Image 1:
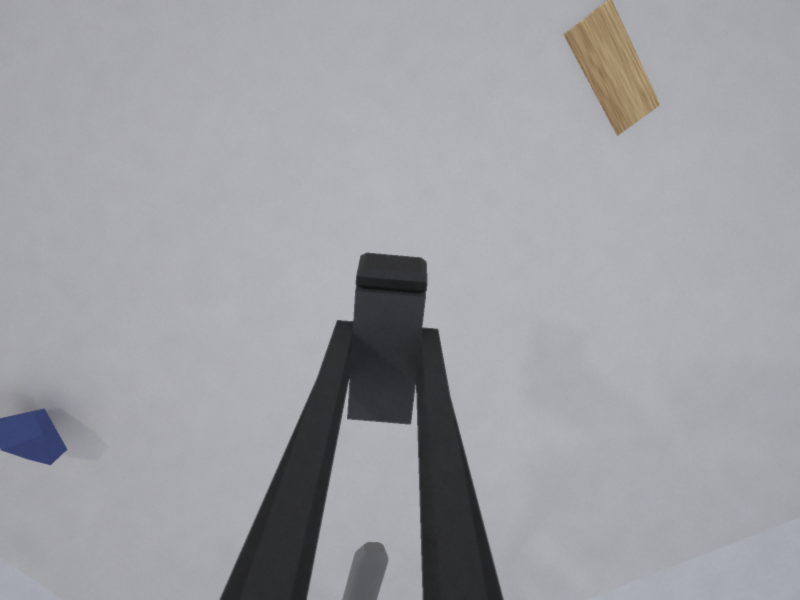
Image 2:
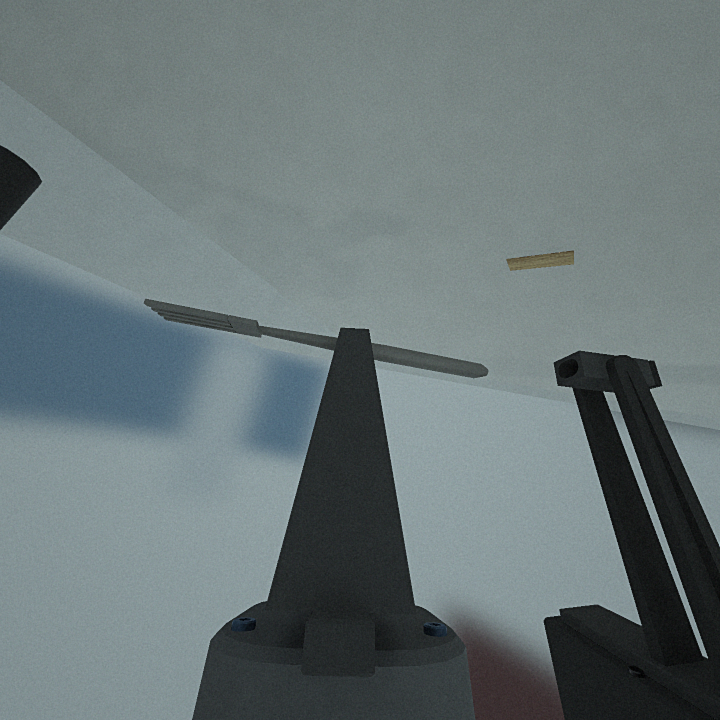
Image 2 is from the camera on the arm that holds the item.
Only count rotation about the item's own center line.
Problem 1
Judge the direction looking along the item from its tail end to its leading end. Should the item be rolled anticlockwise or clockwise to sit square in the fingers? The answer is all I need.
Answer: Anticlockwise
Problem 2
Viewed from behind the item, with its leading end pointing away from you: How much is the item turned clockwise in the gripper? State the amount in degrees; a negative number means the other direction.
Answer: 22
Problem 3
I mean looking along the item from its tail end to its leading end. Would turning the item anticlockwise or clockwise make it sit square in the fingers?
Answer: Anticlockwise
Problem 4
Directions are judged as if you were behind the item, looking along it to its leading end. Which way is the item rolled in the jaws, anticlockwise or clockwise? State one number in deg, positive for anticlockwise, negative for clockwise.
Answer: -22
